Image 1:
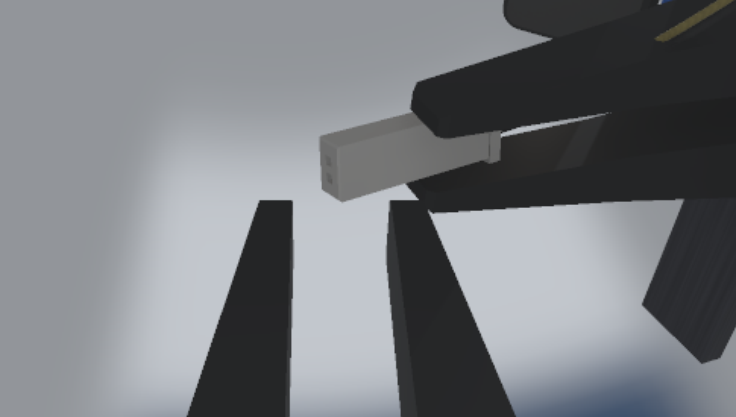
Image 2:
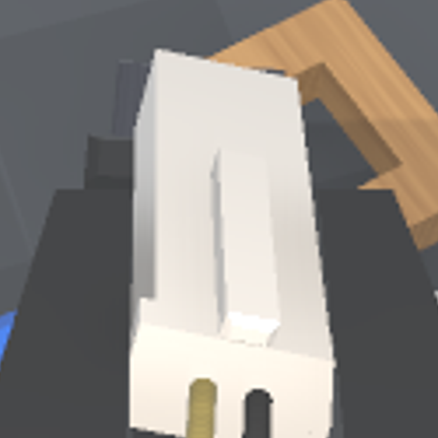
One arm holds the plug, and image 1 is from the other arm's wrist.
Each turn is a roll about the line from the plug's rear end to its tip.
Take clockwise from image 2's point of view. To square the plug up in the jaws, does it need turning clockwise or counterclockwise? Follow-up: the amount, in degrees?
counterclockwise, 14°
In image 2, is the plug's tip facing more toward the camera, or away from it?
away
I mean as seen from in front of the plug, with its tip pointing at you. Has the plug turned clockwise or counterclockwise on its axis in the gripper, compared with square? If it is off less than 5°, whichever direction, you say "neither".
counterclockwise
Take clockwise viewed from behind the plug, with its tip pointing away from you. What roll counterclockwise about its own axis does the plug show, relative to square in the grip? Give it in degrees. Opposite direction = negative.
-14
